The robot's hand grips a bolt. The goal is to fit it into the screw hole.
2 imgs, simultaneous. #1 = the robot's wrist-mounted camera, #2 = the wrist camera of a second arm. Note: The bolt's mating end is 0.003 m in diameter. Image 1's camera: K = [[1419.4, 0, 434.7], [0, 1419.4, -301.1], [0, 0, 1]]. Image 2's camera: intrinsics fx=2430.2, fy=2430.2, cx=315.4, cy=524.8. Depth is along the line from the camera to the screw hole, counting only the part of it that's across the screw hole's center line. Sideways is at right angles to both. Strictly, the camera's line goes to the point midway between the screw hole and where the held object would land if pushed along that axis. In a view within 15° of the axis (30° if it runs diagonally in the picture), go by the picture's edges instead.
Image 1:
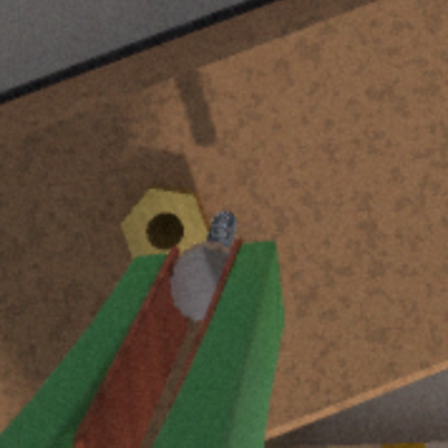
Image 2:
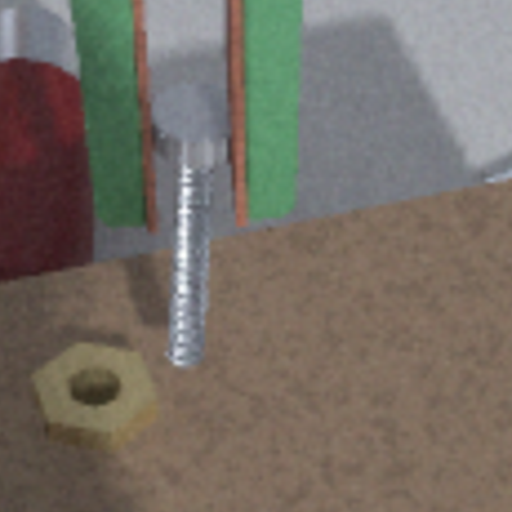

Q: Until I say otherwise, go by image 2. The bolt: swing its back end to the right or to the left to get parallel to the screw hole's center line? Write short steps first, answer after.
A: Leading end at (185, 356)
20 mm back along its center line: (194, 163)
If it were straight, that would be at (184, 171)
The difference has a component of 10.7 px to the right
At about 13.36 px/mm, that's 10.7 / 13.36 = 0.8 mm
Its back end leans asin(0.8 / 20) = 2° that way, so its leading end points to the left
=> Left
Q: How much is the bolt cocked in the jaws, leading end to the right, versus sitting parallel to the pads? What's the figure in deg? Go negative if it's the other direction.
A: -4
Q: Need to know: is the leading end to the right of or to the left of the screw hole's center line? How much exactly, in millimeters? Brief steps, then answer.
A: Leading end at (185, 356), screw hole at (94, 386)
Gap along the axis ≈ 2.5 mm
Pushed straight in, it lands at (185, 377)
Its miss has a component of 90.7 px to the right
Scale that way ≈ 12.27 px/mm
Offset = 90.7 / 12.27 = 7.4 mm
=> 7.4 mm right
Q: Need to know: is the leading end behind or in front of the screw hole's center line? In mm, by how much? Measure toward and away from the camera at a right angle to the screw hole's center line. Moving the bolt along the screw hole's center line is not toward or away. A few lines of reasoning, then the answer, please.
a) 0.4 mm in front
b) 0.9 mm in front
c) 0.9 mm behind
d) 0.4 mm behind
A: Image 2: leading end at (185, 356), screw hole at (94, 386)
Image 1: leading end at (225, 223), screw hole at (165, 231)
Let g be the gap along the axis, d the offset away from image 2's camera, and s the offset to the right in image 2
s ≈ 7.4 mm
In image 2 it looks 2.2 mm out along the axis: 0.68 g + 0.73 d - 0.02 s = 2.2
In image 1 it looks -3.7 mm out along the axis: 0.31 g - 0.8 d - 0.51 s = -3.7
Solving: g = 2.5 mm, d = 0.9 mm
=> c
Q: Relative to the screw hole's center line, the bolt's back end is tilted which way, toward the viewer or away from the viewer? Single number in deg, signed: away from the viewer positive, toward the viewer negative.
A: 3
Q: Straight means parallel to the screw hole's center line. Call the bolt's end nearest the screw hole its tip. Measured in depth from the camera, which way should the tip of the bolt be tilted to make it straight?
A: Away from the camera
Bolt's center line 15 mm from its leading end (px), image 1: (214, 257)
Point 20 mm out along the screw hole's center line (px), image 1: (135, 288)
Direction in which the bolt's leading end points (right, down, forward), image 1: [-0.07, 0.12, 0.99]
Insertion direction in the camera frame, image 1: [-0.04, 0.08, 1.00]
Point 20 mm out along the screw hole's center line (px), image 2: (86, 205)
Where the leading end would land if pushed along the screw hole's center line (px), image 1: (227, 217)
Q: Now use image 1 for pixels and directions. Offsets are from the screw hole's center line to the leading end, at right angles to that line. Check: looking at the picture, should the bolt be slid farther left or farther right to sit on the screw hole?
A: Farther left
